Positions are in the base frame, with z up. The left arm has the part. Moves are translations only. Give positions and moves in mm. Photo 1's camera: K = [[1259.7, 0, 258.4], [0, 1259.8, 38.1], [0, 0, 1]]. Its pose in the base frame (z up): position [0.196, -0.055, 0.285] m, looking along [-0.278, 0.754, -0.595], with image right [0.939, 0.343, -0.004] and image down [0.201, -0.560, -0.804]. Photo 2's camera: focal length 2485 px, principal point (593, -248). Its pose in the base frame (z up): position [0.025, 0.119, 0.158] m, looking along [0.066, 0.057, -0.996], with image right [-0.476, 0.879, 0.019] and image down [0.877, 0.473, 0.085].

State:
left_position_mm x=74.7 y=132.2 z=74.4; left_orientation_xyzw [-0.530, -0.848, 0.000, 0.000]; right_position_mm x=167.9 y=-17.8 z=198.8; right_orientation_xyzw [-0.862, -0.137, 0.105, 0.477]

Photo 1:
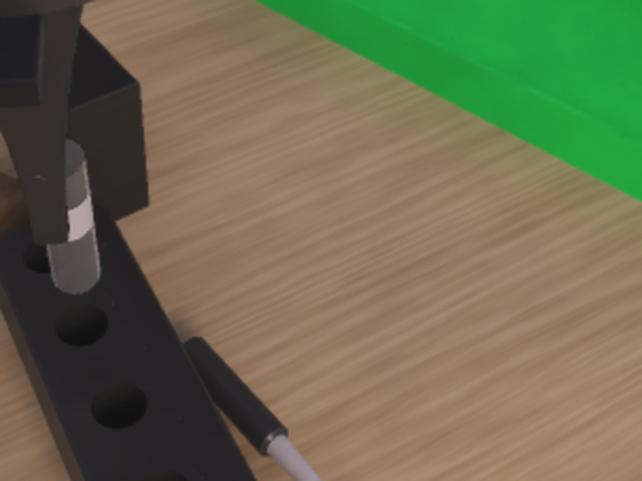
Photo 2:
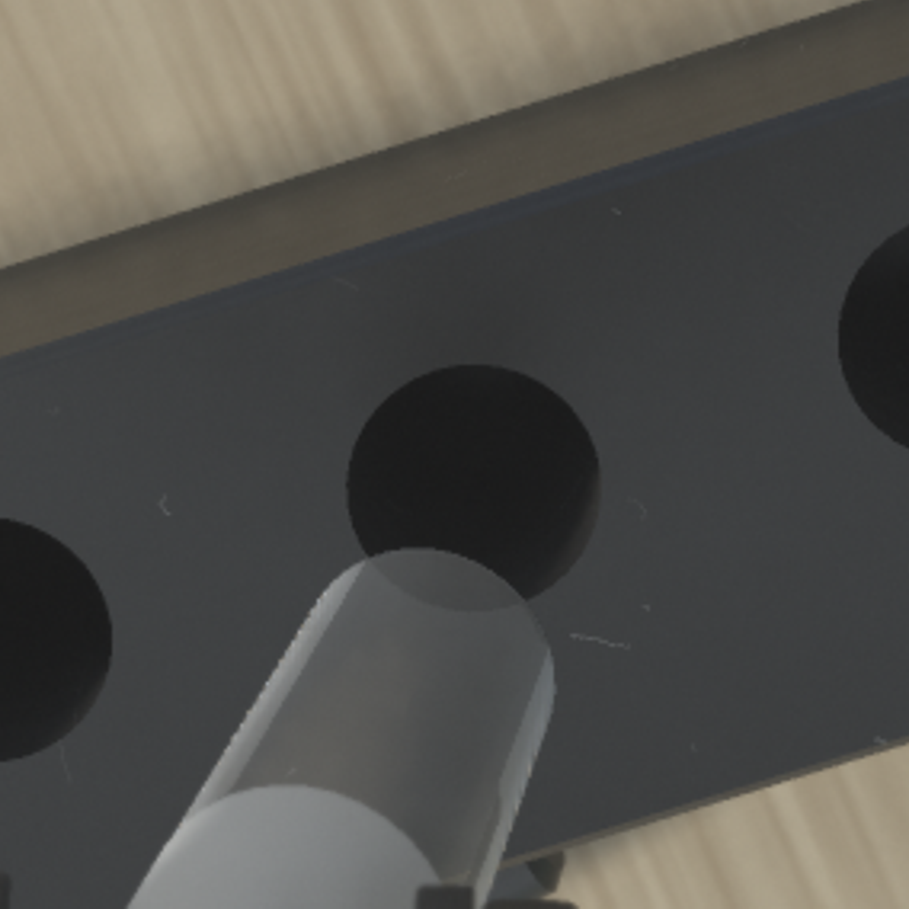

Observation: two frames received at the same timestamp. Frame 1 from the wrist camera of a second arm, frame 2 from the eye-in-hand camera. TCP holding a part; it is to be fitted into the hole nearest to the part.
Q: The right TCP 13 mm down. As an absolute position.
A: x=167.9 y=-17.8 z=185.8
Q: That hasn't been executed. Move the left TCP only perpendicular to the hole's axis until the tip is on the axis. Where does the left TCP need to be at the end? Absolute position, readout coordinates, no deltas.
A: x=73.5 y=133.3 z=74.4
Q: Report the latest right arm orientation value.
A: [-0.862, -0.137, 0.105, 0.477]
